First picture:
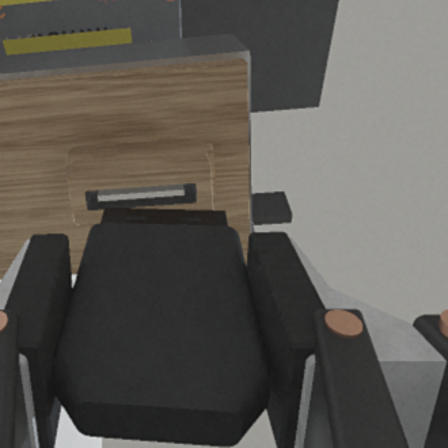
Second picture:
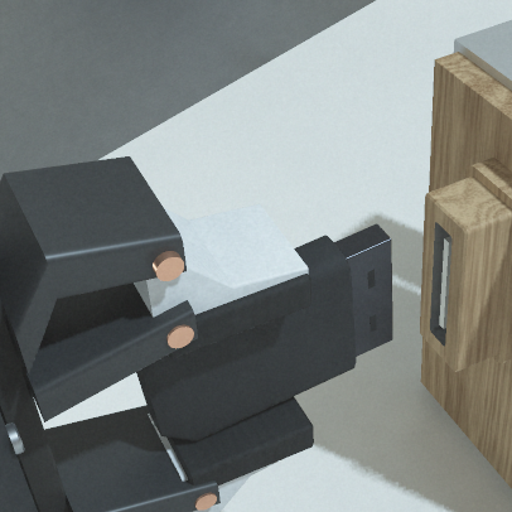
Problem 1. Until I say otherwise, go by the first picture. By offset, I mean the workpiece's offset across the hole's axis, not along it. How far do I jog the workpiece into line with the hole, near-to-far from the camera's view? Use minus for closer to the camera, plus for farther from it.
+1.0 mm

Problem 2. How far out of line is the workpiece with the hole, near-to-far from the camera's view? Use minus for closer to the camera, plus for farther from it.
-1.0 mm

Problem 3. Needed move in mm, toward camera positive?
-1.0 mm

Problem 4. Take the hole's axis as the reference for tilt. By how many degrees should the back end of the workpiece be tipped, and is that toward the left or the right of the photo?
3.8°, toward the right.

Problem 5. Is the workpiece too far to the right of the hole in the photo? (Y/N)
Y

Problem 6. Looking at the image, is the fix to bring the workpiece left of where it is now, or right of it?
The fix is to bring it left.

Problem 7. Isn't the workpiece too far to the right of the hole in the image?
Yes

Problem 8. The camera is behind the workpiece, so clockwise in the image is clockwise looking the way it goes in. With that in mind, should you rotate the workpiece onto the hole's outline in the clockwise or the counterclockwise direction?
Rotate it in the counterclockwise direction.

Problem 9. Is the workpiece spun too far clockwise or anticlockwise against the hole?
clockwise
